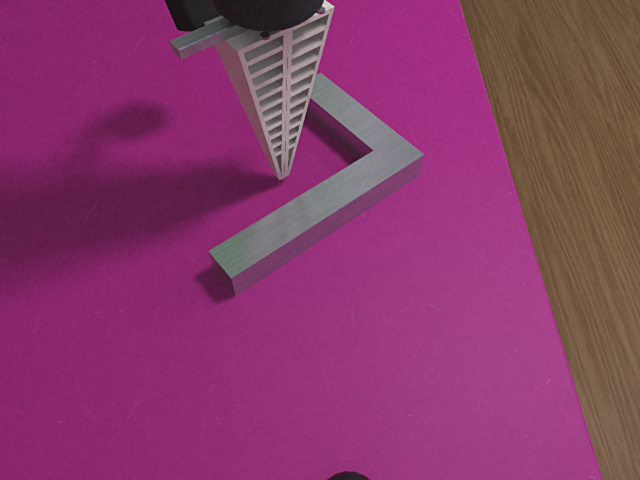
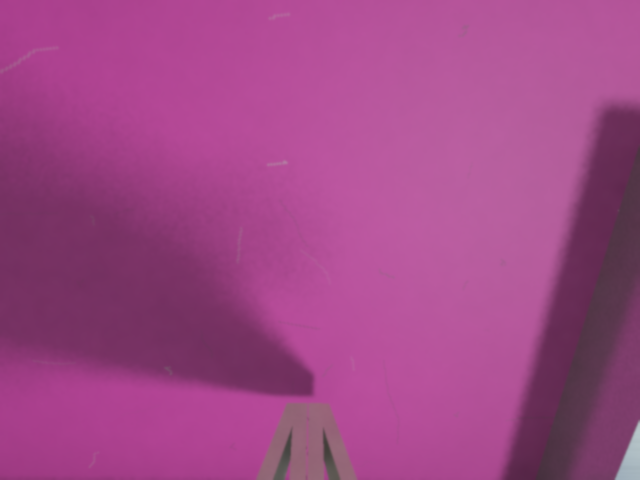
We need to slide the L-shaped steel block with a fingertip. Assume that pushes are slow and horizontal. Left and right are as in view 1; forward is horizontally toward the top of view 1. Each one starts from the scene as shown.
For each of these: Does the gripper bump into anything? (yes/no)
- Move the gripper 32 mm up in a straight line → no
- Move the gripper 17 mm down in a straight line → yes
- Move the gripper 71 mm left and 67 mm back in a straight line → no
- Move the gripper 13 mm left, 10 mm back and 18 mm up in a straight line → no
